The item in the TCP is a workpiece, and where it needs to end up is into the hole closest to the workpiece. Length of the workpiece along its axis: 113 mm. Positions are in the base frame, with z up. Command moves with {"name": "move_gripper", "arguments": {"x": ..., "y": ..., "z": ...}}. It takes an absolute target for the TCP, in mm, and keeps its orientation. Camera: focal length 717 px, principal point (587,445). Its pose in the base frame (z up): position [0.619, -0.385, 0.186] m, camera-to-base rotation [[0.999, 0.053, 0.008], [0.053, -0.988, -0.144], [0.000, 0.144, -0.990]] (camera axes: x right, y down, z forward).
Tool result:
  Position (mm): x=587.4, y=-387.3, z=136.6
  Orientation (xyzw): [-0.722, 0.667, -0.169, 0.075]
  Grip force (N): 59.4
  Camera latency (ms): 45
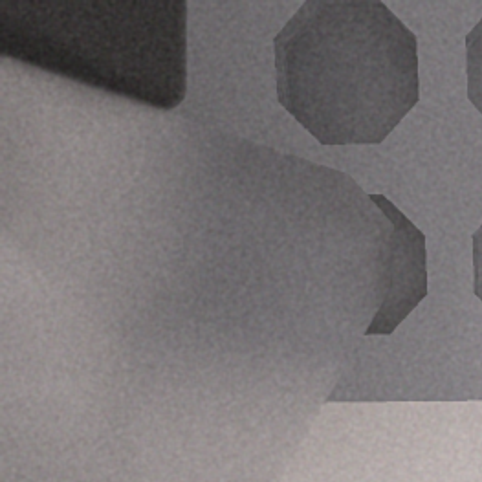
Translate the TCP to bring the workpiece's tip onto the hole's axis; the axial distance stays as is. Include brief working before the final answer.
Now at x=587.4, y=-387.3, z=136.6
Move by x=-2.0, y=-0.1, z=0.0
x: 587.4 - 2.0 = 585.4
y: -387.3 - 0.1 = -387.4
z: 136.6 + 0.0 = 136.6
Answer: {"name": "move_gripper", "arguments": {"x": 585.4, "y": -387.4, "z": 136.6}}

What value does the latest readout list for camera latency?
45 ms

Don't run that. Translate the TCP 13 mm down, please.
{"name": "move_gripper", "arguments": {"x": 587.4, "y": -387.3, "z": 123.6}}
